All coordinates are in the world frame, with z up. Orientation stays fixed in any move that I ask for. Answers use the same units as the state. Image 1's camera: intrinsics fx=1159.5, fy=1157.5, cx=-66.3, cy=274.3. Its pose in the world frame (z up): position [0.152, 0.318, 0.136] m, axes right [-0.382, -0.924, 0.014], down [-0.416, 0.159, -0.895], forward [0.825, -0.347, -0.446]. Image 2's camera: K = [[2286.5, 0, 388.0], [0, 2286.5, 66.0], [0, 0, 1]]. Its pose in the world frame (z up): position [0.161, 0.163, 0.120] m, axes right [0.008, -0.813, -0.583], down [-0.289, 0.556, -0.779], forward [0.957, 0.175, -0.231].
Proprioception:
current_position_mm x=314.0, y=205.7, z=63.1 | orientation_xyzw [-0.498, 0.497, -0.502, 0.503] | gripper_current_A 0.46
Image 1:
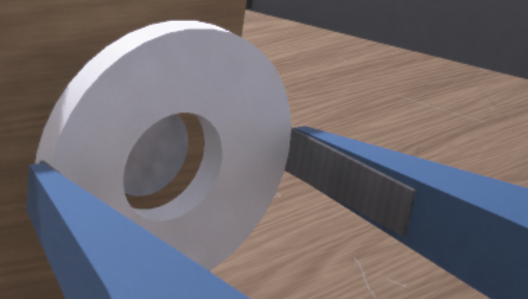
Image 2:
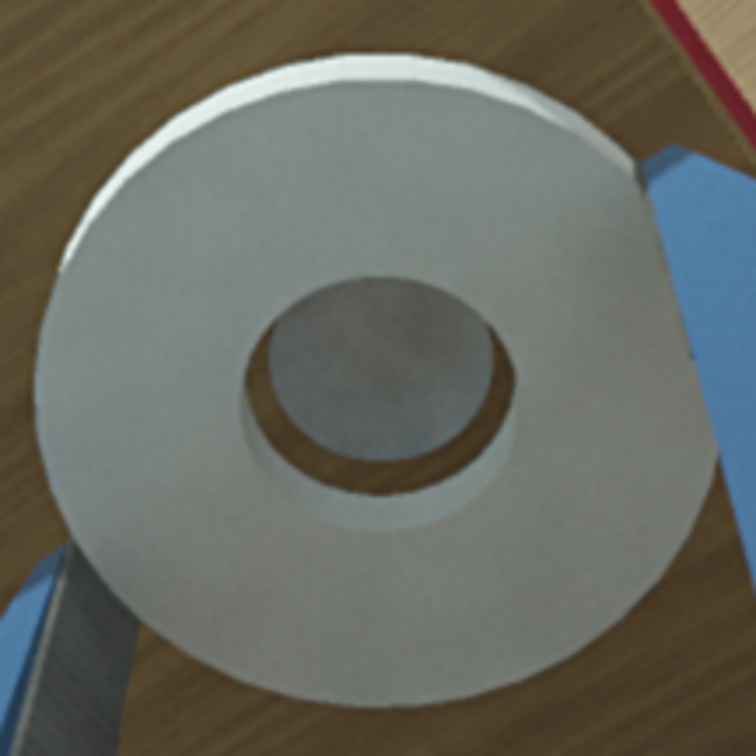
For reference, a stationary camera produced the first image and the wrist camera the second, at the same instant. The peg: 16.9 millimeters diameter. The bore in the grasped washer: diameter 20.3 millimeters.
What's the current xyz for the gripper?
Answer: x=314.0, y=205.7, z=63.1
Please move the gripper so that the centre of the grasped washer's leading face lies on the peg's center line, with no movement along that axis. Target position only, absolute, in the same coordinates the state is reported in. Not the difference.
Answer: x=314.0, y=205.7, z=63.0
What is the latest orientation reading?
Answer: [-0.498, 0.497, -0.502, 0.503]
